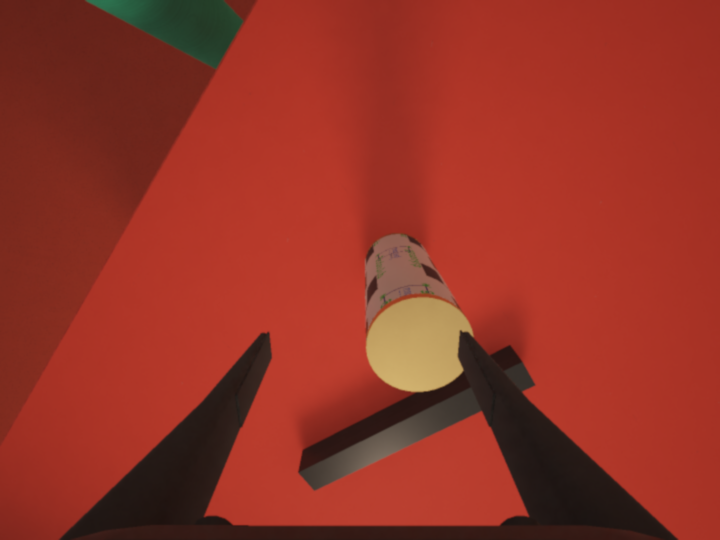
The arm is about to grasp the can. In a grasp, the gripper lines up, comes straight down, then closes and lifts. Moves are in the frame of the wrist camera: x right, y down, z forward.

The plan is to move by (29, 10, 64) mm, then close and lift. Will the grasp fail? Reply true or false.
false
